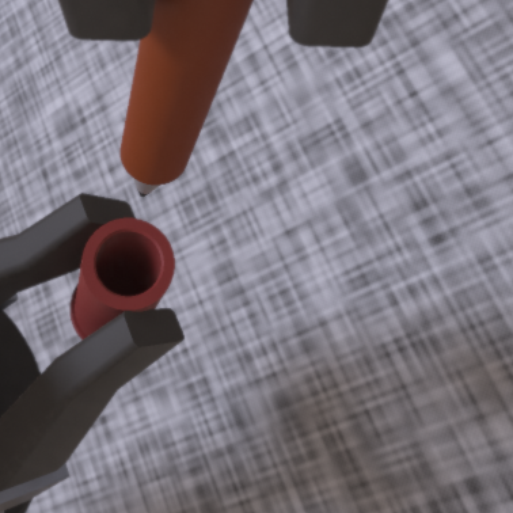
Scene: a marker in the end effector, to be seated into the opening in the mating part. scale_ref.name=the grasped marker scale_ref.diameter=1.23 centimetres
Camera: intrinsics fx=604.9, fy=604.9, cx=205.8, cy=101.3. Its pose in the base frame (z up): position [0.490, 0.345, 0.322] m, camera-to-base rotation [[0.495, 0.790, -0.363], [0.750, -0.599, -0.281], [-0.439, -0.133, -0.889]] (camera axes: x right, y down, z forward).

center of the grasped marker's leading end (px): [142, 194]
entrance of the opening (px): [129, 262]
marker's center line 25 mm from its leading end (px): [159, 136]
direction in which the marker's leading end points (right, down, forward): [-0.20, 0.52, 0.83]
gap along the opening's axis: 34.9 mm
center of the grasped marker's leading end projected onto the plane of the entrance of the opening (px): [124, 248]
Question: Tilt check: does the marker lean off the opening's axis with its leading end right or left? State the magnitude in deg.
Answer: right, 1°
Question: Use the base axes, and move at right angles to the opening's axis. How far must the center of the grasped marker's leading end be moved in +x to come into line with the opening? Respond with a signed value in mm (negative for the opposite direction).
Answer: 3.7
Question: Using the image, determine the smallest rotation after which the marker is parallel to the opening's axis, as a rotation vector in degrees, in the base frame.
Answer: [-1, 0, 0]
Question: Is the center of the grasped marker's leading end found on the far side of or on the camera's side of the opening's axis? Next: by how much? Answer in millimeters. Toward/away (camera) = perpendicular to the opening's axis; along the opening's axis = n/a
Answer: far side, 3.0 mm
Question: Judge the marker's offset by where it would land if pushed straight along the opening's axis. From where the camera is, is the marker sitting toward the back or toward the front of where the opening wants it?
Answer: back
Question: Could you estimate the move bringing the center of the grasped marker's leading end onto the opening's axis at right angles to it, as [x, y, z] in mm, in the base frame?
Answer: [3.7, -0.4, 0.4]
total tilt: 1°
